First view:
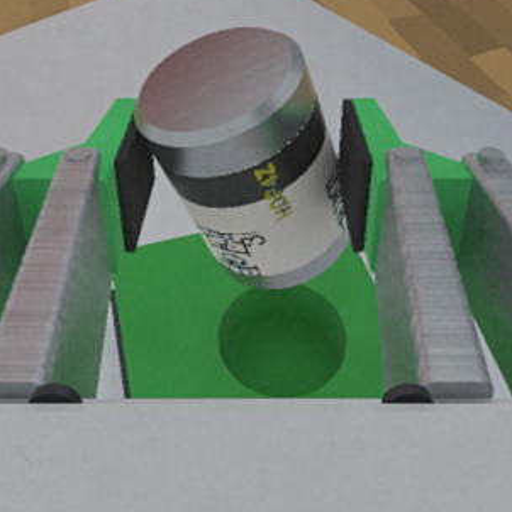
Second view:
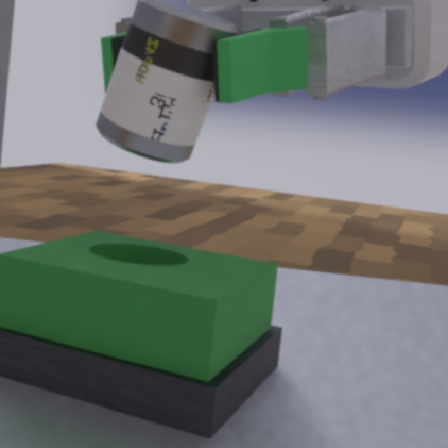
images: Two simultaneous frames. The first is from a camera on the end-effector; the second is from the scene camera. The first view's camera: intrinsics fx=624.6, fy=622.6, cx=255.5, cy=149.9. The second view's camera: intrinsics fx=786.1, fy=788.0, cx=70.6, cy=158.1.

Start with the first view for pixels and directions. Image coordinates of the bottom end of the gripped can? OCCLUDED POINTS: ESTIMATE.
[284, 231]
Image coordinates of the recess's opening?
[282, 335]
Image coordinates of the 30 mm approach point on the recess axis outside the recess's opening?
[285, 276]
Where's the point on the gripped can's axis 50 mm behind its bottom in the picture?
[217, 84]
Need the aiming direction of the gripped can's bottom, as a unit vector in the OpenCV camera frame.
[0.31, 0.70, 0.65]
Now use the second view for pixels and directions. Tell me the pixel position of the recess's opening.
[138, 253]
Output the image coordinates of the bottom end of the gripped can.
[141, 144]
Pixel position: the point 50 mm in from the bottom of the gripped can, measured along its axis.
[187, 16]
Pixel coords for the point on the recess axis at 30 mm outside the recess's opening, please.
[146, 176]
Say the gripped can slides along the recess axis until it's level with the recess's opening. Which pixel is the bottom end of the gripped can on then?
[130, 255]
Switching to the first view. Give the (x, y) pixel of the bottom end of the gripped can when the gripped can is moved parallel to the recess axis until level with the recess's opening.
[280, 319]
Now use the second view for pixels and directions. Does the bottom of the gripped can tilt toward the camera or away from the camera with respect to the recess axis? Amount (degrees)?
Away, 11.6 degrees
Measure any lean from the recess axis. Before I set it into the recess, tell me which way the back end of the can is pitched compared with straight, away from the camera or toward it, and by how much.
Toward the camera by 11.6°
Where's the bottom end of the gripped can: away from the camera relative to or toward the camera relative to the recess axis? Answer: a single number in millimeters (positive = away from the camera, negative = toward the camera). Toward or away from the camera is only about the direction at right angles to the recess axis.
-5
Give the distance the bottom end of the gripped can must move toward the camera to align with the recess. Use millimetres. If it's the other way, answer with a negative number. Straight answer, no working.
-5
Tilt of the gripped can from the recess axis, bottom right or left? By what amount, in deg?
Left, 13.7 degrees
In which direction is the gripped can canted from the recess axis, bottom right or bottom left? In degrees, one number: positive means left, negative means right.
13.7
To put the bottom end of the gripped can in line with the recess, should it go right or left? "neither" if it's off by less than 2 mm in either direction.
Right
